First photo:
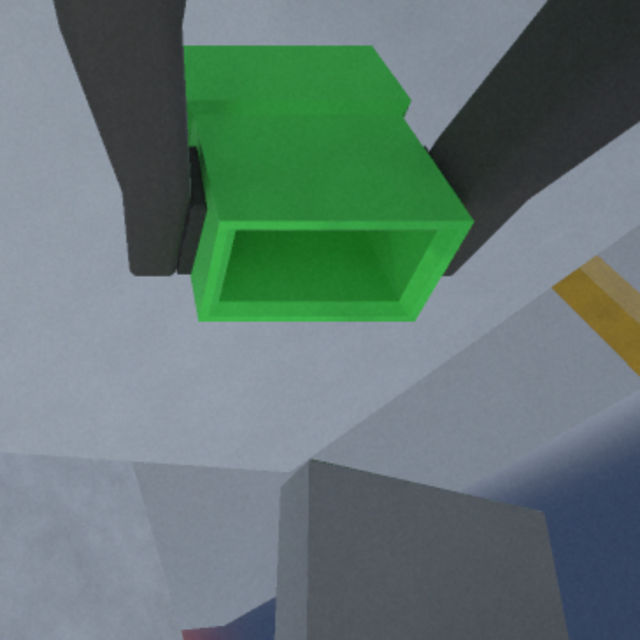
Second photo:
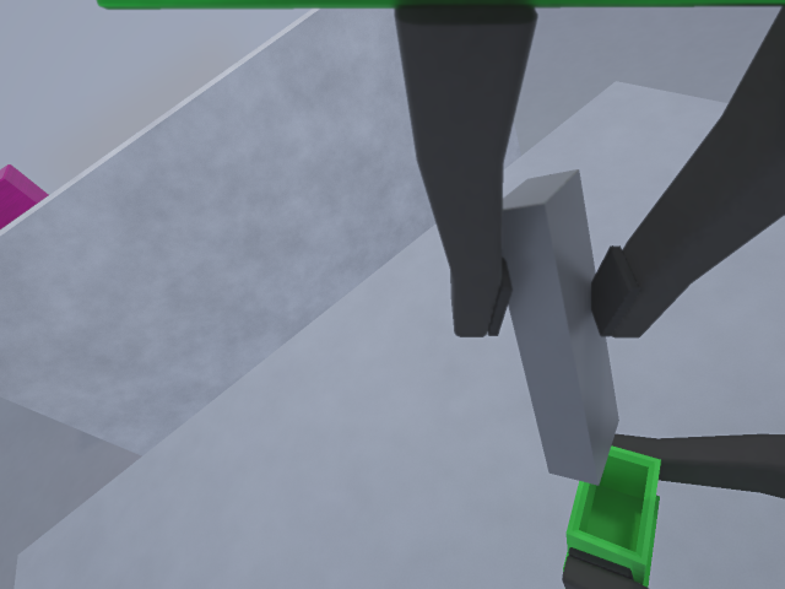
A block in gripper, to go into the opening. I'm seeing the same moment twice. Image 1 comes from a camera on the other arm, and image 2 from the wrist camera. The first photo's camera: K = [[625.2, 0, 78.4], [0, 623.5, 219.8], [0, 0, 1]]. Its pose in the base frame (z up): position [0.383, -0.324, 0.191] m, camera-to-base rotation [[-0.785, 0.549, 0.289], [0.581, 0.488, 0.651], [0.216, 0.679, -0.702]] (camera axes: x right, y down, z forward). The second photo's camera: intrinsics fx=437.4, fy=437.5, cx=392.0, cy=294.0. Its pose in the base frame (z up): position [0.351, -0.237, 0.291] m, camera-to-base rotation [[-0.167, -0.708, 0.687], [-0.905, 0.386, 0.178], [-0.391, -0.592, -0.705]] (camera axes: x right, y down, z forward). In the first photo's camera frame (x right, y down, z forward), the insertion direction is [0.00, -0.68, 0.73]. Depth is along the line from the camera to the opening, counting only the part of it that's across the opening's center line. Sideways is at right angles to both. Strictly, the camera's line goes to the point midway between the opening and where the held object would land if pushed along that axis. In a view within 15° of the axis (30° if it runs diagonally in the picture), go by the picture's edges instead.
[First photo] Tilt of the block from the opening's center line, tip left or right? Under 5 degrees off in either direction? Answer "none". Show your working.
Tip at (400, 497)
10 mm back along its center line: (407, 603)
If it were straight, that would be at (440, 603)
The difference has a component of 31.5 px left
At about 11.15 px/mm, that's 31.5 / 11.15 = 2.8 mm
Its back end leans asin(2.8 / 10) = 16° that way, so its tip points right
Answer: right
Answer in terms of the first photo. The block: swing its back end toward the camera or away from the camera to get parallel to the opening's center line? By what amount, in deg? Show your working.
If it were straight, the block would be seen about 69° from end-on
It's seen about 73° from end-on
Its back end leans 73 - 69 = 4° away from the camera, so its tip points toward the camera
Answer: toward, 4 degrees
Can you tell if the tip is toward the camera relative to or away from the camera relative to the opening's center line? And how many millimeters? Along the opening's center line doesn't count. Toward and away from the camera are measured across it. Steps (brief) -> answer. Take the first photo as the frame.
The first photo: tip at (400, 497), opening at (325, 275)
The second photo: tip at (585, 446), opening at (614, 495)
Let g be the gap along the axis, d the offset away from the first photo's camera, and s the offset to the right in the first photo
s ≈ -0.9 mm
In the first photo it looks 24.4 mm out along the axis: 0.78 g + 0.62 d = 24.4
In the second photo it looks -7.1 mm across the axis (right is positive): -0.93 d + 0.36 s = -7.1
Solving: g = 25.5 mm, d = 7.3 mm
Answer: away, 7.3 mm
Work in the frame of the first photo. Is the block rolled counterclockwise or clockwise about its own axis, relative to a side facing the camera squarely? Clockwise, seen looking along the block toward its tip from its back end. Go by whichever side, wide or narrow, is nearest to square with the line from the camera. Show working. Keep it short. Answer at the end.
Across its tip, its midline runs from (293, 472) to (511, 522)
Square to the camera, that would run from (291, 484) to (526, 511)
So it's rolled about 23° clockwise
Answer: clockwise
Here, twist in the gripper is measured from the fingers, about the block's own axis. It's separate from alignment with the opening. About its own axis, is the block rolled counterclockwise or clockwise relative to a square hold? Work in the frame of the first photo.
clockwise
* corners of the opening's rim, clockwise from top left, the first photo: (238, 237), (442, 237), (402, 309), (220, 309)
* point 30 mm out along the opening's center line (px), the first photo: (417, 514)
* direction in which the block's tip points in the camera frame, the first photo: [0.23, -0.78, 0.58]
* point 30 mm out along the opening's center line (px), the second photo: (618, 436)
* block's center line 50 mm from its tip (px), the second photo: (549, 265)
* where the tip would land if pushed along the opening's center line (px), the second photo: (586, 494)
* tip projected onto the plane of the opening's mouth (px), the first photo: (330, 309)
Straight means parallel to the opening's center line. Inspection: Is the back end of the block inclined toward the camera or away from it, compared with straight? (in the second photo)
The back end is inclined 15° away from the camera.
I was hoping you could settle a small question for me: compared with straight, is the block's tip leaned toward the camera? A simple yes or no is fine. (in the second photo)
Yes
